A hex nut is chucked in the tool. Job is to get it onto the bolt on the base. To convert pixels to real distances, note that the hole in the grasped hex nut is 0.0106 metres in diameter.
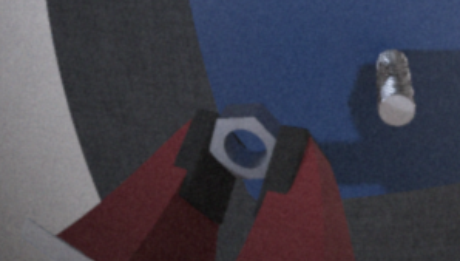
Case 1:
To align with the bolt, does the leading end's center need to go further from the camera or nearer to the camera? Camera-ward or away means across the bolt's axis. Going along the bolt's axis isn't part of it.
Nearer
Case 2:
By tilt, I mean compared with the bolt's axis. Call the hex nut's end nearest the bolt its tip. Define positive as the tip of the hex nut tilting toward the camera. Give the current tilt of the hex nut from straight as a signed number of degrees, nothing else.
-4
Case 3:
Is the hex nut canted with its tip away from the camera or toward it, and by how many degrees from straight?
Tip away from the camera, 4°
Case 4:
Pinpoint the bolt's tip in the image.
[396, 110]
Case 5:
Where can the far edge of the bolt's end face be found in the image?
[393, 126]
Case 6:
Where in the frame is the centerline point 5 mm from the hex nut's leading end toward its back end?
[248, 142]
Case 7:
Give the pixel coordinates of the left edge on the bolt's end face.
[378, 107]
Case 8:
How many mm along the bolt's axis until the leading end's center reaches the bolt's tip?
8 mm
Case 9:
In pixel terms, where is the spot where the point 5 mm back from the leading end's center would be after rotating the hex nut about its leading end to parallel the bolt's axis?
[248, 143]
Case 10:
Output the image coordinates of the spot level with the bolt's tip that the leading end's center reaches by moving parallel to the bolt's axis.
[259, 116]
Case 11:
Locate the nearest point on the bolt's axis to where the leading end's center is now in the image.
[398, 127]
